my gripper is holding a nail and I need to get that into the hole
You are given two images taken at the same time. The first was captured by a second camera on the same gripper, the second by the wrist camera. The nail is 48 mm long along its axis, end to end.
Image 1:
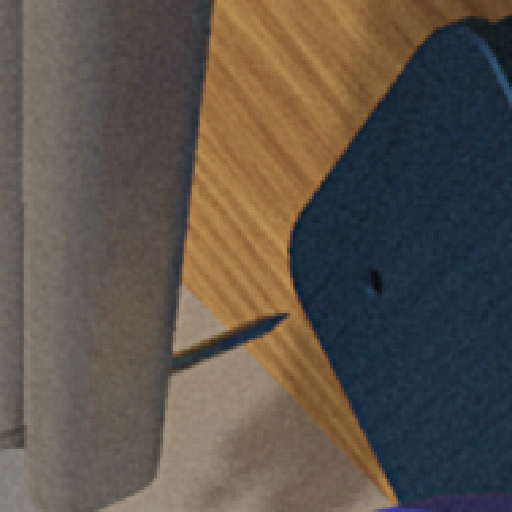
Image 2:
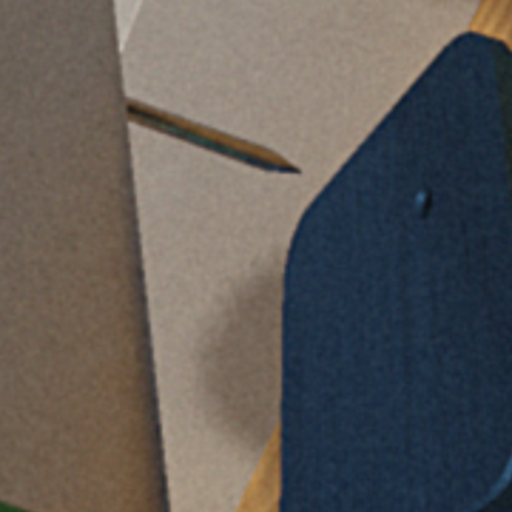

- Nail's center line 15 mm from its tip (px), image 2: (154, 118)
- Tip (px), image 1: (288, 314)
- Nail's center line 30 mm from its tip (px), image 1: (65, 412)
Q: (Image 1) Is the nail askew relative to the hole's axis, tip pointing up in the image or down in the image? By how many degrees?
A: Down, 1°
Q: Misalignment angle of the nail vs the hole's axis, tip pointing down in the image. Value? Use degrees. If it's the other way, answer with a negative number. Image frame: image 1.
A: 1
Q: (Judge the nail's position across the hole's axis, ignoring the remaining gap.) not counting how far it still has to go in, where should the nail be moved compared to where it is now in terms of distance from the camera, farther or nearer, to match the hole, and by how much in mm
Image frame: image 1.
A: farther, 1.4 mm
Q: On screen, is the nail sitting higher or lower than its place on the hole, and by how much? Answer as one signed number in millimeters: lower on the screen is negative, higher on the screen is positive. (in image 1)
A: +1.0 mm
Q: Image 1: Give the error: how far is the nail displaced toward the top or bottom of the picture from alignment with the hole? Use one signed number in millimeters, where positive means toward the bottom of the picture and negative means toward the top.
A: -1.0 mm
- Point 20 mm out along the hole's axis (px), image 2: (227, 137)
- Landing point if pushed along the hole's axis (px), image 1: (378, 272)
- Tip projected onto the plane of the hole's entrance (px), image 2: (427, 215)
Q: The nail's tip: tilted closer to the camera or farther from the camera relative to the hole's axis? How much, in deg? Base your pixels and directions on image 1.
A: Closer, 1°
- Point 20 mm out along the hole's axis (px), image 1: (234, 349)
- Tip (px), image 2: (301, 172)
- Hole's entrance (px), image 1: (373, 284)
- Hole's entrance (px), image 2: (423, 203)
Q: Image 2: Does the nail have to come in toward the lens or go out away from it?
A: out
